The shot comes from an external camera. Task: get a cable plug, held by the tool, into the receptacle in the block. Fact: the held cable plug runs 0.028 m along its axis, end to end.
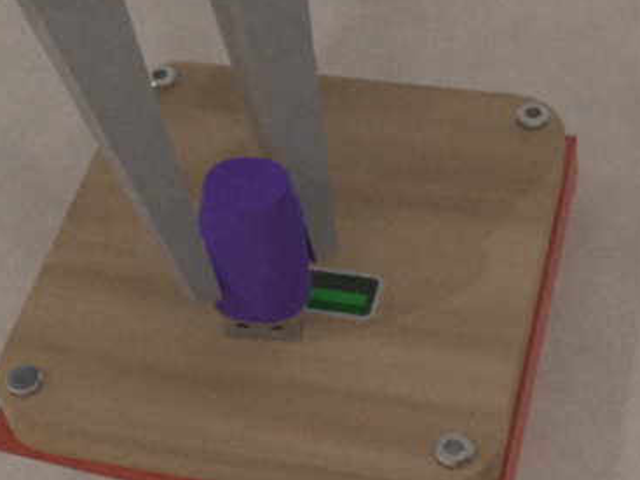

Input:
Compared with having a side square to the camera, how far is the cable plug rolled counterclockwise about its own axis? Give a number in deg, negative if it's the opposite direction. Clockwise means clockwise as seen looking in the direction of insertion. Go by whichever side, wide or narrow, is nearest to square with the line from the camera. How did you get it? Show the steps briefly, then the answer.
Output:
Across its tip, its midline runs from (227, 320) to (304, 325)
Square to the camera, that would run from (227, 328) to (304, 317)
So it's rolled about 16° clockwise
=> -16
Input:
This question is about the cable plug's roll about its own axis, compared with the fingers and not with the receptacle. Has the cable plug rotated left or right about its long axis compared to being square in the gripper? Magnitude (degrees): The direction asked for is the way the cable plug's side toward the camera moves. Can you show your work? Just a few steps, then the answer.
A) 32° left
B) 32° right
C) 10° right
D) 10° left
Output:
Across its tip, its midline runs from (227, 320) to (304, 325)
Square in the fingers, that would run from (229, 336) to (301, 309)
So it's rolled about 32° left
=> A
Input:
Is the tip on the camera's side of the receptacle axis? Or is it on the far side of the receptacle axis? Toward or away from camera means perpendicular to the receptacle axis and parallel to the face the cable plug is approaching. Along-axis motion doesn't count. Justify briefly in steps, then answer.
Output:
Tip at (266, 322), receptacle at (334, 292)
Gap along the axis ≈ 0.1 mm
Pushed straight in, it lands at (266, 323)
Its miss has a component of 22.8 px towards the camera
Scale that way ≈ 5.3 px/mm
Offset = 22.8 / 5.3 = 4.3 mm
=> camera's side
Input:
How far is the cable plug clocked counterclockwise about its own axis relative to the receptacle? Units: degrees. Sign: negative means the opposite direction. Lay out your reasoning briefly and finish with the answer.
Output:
Across its tip, its midline runs from (227, 320) to (304, 325)
Matched to the receptacle, that would run from (228, 317) to (303, 328)
So it's rolled about 6° counterclockwise
=> +6
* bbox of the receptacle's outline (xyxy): [288, 268, 380, 317]
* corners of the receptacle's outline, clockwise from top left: (300, 268), (380, 279), (369, 317), (288, 305)
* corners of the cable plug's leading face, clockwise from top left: (231, 303), (308, 307), (301, 343), (223, 338)
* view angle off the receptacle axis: 41°
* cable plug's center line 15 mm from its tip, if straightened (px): (255, 251)
